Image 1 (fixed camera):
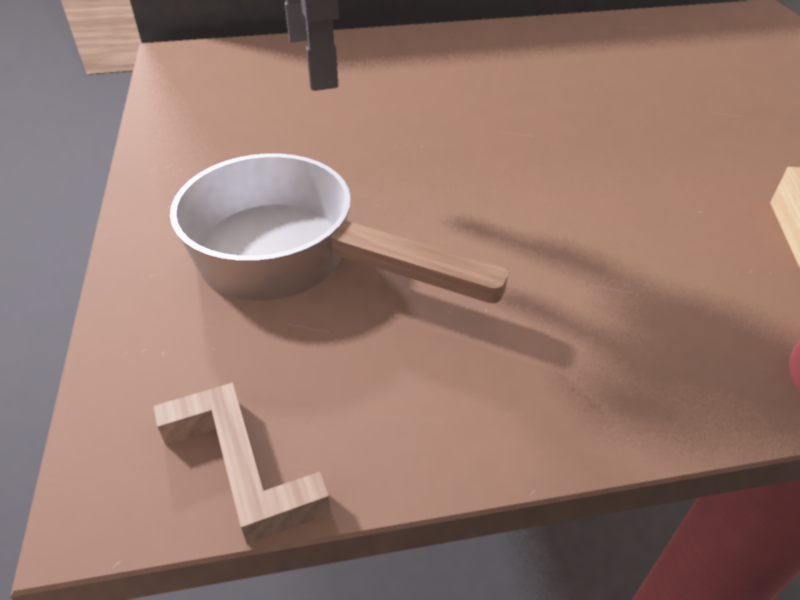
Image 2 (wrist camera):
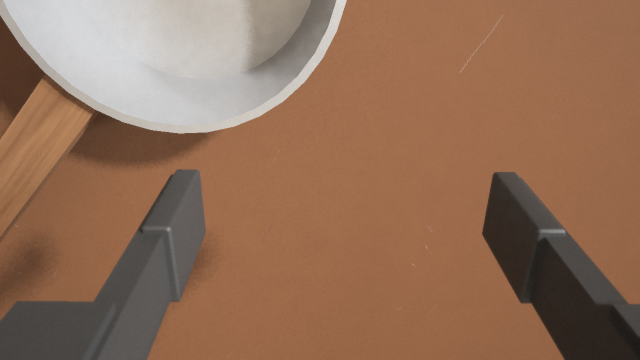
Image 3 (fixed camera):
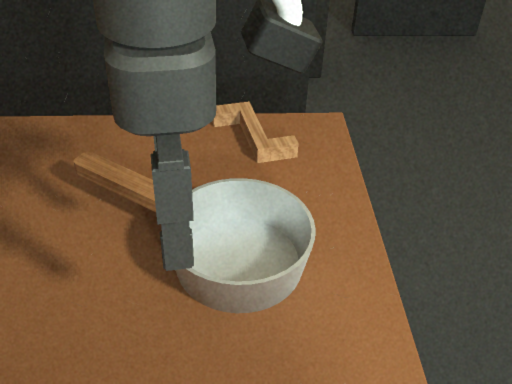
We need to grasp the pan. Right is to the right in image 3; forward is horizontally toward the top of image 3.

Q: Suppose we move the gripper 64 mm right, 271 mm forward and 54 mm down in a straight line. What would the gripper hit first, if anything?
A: Nothing
